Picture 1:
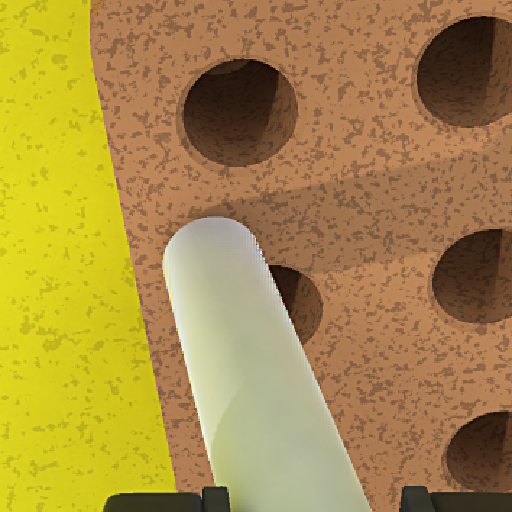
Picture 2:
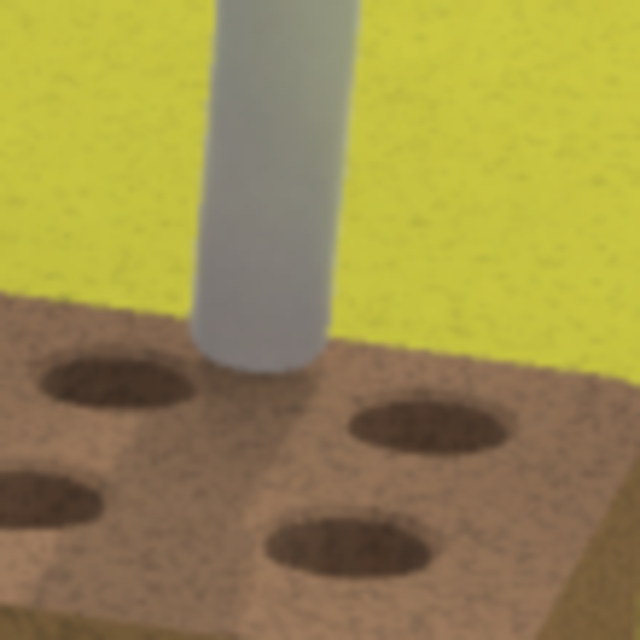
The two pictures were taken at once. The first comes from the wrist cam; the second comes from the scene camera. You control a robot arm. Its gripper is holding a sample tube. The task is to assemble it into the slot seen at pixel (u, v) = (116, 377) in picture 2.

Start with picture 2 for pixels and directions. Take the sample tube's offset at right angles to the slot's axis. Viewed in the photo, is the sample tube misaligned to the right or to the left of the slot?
Right

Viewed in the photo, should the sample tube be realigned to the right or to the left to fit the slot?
Left

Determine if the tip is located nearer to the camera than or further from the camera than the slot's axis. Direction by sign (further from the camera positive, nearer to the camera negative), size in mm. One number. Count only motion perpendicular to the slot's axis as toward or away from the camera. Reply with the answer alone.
3.0

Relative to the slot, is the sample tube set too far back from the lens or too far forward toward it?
Too far back from the lens, 3.0 mm.

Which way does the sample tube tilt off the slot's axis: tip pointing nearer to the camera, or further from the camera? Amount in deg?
Further, 4°

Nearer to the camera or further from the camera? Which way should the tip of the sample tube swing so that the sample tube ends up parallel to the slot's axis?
Nearer

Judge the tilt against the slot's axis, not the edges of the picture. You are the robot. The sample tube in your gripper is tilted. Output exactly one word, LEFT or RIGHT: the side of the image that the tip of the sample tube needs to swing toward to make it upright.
RIGHT

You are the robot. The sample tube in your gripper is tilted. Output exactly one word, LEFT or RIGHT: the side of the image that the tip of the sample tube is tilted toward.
LEFT
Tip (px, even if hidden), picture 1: [210, 258]
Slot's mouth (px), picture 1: [270, 316]
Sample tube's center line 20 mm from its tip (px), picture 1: [239, 346]
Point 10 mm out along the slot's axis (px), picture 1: [281, 363]
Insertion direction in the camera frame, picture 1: [0.01, -0.45, 0.89]
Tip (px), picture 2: [257, 344]
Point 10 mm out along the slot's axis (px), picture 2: [121, 253]
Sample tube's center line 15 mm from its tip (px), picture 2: [274, 162]
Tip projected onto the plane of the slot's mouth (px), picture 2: [256, 368]
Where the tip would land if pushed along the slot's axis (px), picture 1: [209, 249]

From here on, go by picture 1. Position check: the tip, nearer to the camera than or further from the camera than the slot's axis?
Nearer
